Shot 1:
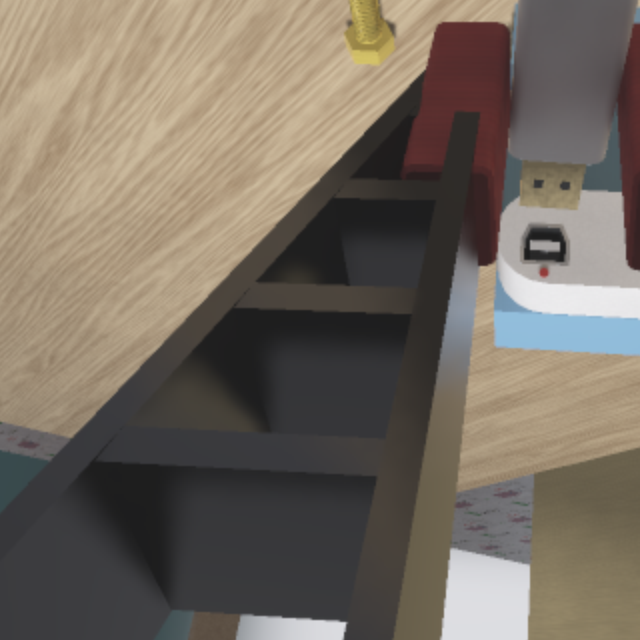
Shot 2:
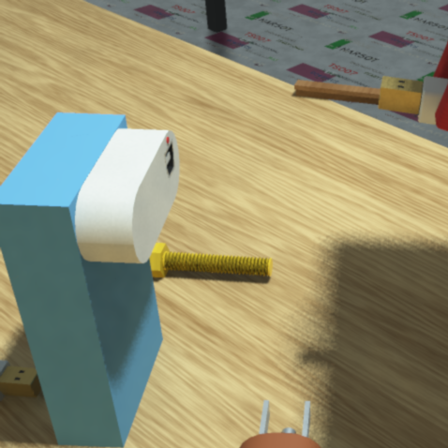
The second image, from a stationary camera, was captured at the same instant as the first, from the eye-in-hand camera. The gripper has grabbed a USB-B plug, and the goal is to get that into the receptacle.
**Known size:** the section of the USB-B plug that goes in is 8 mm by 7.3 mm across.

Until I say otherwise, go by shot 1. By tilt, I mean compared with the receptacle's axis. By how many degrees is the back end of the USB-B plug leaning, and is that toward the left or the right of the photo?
3°, toward the right.
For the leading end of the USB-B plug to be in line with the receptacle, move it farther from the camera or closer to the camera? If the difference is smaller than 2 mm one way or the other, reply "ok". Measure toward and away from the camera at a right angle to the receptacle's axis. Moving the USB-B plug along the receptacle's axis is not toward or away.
farther
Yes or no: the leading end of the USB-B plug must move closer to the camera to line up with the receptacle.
no
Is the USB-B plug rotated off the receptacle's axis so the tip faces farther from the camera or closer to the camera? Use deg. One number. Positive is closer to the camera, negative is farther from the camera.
5
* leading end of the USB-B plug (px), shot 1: (548, 187)
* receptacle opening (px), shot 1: (545, 244)
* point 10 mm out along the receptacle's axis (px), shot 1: (546, 221)
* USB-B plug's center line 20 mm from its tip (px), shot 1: (562, 92)
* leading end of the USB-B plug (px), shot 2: (380, 93)
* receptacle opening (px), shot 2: (169, 159)
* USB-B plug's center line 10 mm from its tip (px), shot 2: (414, 97)
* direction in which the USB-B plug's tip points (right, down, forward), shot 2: [-0.99, -0.14, 0.01]
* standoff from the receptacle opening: 64.2 mm
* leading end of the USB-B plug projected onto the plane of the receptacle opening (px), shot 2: (159, 85)
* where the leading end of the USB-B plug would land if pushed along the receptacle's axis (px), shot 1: (539, 354)
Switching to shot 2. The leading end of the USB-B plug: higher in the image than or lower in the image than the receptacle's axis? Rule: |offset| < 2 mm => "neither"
higher
